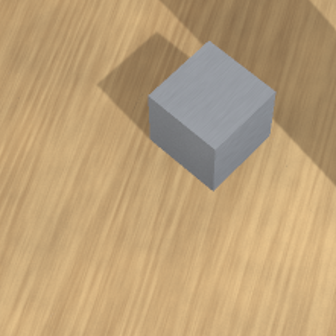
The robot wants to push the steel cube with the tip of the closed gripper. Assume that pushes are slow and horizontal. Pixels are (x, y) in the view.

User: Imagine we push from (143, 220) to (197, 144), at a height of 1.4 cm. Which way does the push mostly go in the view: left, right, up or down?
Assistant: up

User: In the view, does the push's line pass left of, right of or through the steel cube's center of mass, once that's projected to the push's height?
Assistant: Through it

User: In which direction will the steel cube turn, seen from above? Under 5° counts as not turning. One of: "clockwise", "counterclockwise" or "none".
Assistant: none
